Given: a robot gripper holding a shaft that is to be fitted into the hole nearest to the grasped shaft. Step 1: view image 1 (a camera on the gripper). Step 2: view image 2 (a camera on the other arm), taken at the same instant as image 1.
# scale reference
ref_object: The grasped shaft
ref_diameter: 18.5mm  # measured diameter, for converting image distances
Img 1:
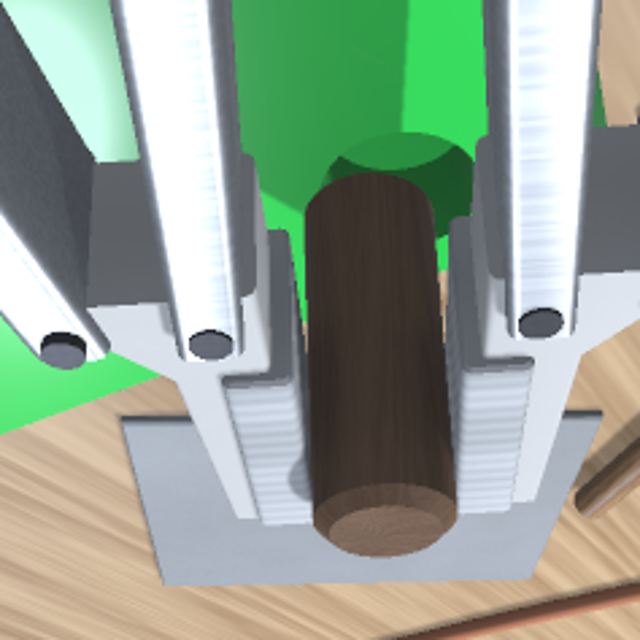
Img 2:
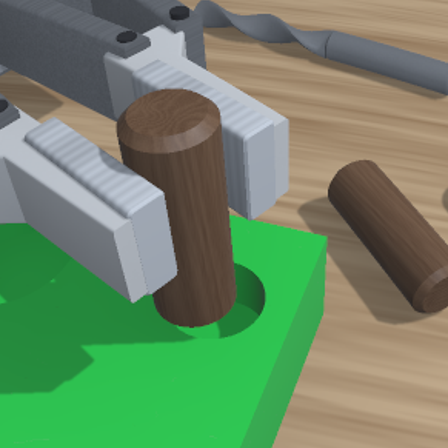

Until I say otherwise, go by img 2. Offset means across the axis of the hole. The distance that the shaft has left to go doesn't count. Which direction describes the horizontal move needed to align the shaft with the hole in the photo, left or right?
Right
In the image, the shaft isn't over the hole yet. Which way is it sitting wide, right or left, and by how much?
Left, 4 mm
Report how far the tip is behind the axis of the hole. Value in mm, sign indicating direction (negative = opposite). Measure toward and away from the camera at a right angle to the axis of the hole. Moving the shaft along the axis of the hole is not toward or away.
-2
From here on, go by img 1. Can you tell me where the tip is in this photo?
(367, 209)
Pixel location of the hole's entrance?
(400, 193)
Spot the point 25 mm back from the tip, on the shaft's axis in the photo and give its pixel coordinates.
(376, 357)
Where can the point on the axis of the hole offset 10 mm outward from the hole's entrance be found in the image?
(404, 250)
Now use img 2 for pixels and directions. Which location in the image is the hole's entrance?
(214, 298)
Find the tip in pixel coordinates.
(195, 300)
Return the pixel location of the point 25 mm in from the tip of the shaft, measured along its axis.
(182, 219)
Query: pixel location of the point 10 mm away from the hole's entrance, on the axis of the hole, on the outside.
(210, 268)
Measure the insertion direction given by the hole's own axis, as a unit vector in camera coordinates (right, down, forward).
[0.00, 0.61, 0.80]
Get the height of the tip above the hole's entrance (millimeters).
3 mm
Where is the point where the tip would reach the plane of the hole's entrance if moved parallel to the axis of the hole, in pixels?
(197, 308)
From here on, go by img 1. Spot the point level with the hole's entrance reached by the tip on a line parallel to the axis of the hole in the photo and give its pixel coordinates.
(367, 192)
